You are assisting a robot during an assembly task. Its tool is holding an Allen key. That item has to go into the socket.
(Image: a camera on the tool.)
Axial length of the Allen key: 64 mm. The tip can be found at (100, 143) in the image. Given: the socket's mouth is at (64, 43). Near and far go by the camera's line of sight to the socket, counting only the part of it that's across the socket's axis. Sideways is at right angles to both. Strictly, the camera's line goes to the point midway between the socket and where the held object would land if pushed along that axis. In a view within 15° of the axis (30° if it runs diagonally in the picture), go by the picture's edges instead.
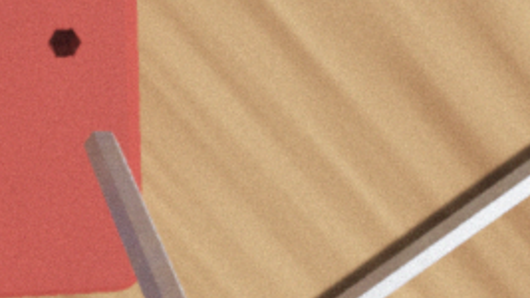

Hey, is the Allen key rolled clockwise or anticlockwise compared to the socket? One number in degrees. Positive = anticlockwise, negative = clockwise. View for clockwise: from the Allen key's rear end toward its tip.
-5
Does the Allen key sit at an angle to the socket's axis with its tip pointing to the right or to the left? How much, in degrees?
left, 2°
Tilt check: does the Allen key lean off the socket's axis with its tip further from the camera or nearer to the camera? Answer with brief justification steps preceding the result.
Tip at (100, 143)
20 mm back along its center line: (144, 249)
If it were straight, that would be at (131, 231)
The difference has a component of 21.7 px further from the camera
At about 10.59 px/mm, that's 21.7 / 10.59 = 2.0 mm
Its rear end leans asin(2.0 / 20) = 6° that way, so its tip points nearer to the camera
=> nearer
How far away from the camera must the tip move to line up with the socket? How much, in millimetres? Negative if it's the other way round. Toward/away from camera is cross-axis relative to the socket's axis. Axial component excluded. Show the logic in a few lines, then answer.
Tip at (100, 143), socket at (64, 43)
Gap along the axis ≈ 22.0 mm
Pushed straight in, it lands at (73, 68)
Its miss has a component of 27.2 px further from the camera
Scale that way ≈ 8.56 px/mm
Offset = 27.2 / 8.56 = 3.2 mm
=> -3.2
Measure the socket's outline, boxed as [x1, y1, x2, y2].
[47, 28, 80, 57]
